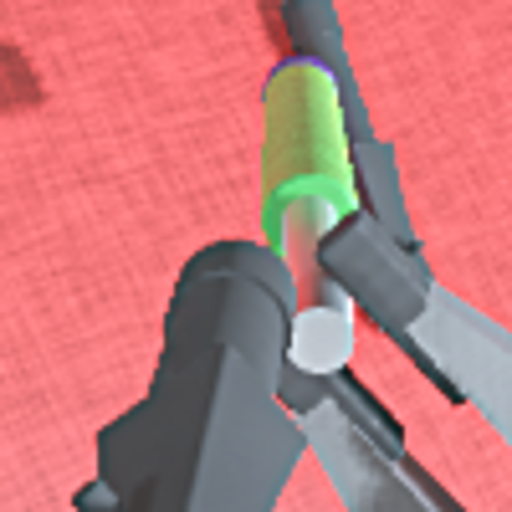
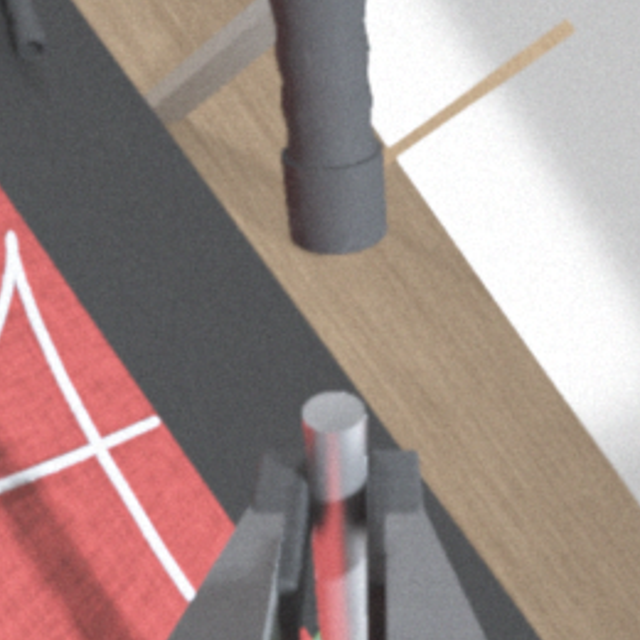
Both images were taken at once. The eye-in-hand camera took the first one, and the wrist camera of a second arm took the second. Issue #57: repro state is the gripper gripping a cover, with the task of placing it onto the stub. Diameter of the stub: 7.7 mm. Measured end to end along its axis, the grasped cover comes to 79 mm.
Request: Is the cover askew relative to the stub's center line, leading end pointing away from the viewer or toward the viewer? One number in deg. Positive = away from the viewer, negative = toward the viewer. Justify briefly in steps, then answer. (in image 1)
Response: Leading end at [235, 296]
30 mm back along its center line: [209, 405]
If it were straight, that would be at [229, 405]
The difference has a component of 0.6 px toward the viewer
At about 11.15 px/mm, that's 0.6 / 11.15 = 0.1 mm
Its tail end leans asin(0.1 / 30) = 0° that way
=> 0
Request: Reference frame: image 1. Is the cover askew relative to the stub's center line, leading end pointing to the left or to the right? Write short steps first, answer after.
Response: Leading end at [235, 296]
30 mm back along its center line: [209, 405]
If it were straight, that would be at [229, 405]
The difference has a component of 19.5 px to the left
At about 11.89 px/mm, that's 19.5 / 11.89 = 1.6 mm
Its tail end leans asin(1.6 / 30) = 3° that way, so its leading end points to the right
=> Right
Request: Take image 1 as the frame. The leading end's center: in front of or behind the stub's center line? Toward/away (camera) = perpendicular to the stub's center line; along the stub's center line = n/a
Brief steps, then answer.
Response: Image 1: leading end at [235, 296], stub at [319, 340]
Image 2: leading end at [338, 233], stub at [333, 411]
Let g be the gap along the axis, d the offset away from image 1's camera, and s the offset to the right in image 1
s ≈ -8.8 mm
In image 1 it looks -5.1 mm out along the axis: 0.33 g + 0.94 d + 0.06 s = -5.1
In image 2 it looks 22.3 mm out along the axis: 0.76 g - 0.45 d - 0.47 s = 22.3
Solving: g = 17.4 mm, d = -11.0 mm
=> In front
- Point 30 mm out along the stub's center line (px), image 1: [328, 445]
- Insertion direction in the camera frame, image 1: [0.05, -0.26, 0.96]
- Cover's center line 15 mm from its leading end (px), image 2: [328, 119]
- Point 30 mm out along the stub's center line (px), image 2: [321, 192]
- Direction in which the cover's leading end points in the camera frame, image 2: [0.07, 0.86, 0.50]
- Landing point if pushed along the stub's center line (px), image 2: [343, 345]
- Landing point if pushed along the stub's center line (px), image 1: [238, 247]
